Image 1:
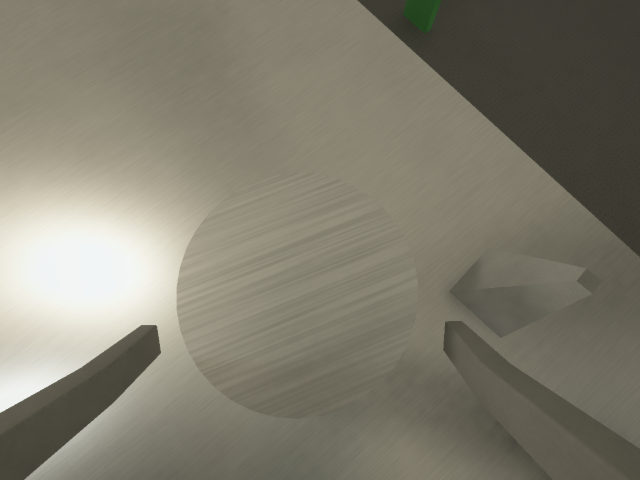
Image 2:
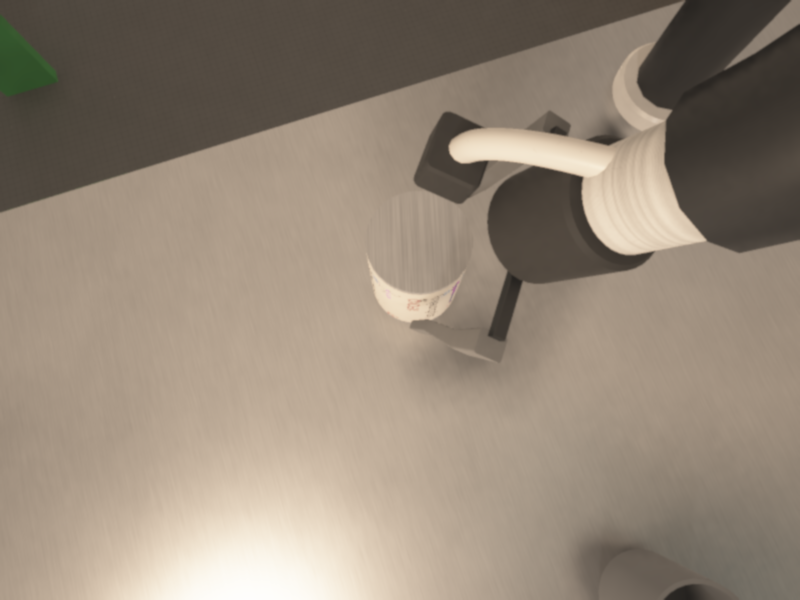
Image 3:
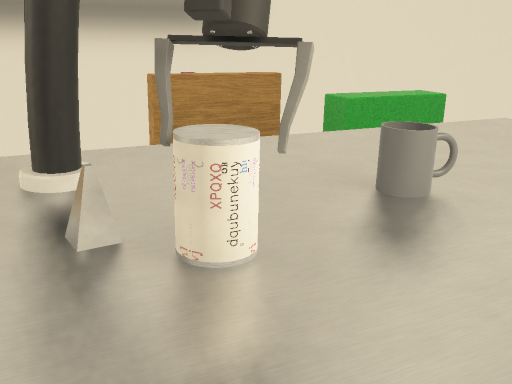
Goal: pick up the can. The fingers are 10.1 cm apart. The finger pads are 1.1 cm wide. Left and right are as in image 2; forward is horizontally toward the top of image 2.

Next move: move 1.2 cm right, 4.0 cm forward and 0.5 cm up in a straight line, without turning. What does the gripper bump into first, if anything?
The can
